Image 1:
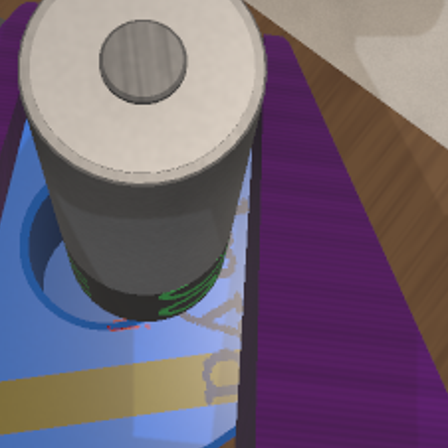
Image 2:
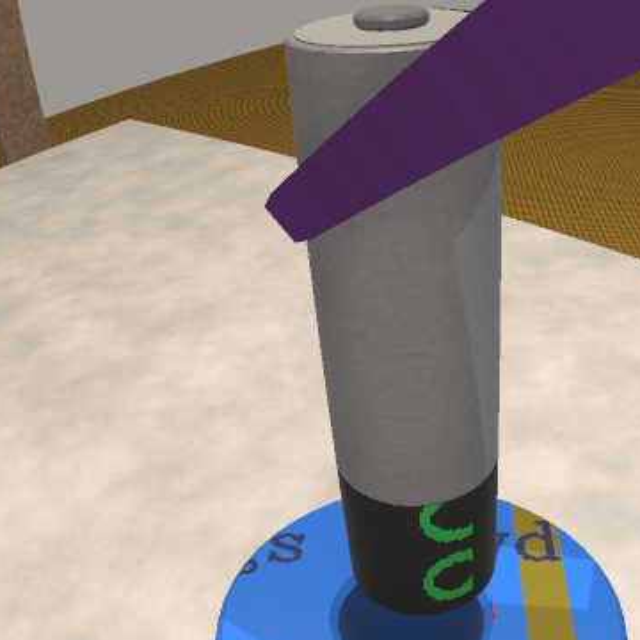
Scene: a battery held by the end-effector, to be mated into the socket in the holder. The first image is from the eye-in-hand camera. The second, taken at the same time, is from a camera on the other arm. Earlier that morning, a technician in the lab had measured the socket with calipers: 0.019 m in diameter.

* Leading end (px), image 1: (147, 244)
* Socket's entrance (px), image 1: (108, 242)
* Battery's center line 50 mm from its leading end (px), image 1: (144, 122)
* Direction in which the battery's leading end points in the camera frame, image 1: [-0.10, 0.31, 0.95]
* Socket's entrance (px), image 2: (411, 615)
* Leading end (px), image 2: (423, 561)
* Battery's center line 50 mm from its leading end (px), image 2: (401, 185)
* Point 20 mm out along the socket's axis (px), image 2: (409, 499)
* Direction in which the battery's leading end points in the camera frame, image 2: [0.04, 0.78, 0.62]
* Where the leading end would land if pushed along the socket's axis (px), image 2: (423, 589)
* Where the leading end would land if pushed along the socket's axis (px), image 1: (146, 251)
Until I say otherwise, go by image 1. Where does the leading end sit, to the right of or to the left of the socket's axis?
Right
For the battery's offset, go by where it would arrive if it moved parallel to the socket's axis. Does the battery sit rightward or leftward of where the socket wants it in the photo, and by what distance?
Rightward, 4.6 mm
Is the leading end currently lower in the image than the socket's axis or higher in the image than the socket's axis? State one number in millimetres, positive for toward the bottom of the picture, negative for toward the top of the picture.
1.0
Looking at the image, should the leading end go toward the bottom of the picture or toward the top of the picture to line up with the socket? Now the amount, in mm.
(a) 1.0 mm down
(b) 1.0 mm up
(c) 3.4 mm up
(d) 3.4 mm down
b
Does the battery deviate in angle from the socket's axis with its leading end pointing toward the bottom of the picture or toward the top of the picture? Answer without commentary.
Down
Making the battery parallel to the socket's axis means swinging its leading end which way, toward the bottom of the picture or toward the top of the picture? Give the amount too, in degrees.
Up, 2°
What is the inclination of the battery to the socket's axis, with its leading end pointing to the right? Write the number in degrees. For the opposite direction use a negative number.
2
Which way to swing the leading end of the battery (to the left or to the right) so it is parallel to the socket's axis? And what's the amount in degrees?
Left, 2°
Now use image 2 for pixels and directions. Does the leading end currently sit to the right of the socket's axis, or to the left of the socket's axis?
Right
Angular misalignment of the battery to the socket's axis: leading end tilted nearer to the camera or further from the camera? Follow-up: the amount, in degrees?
Further, 1°
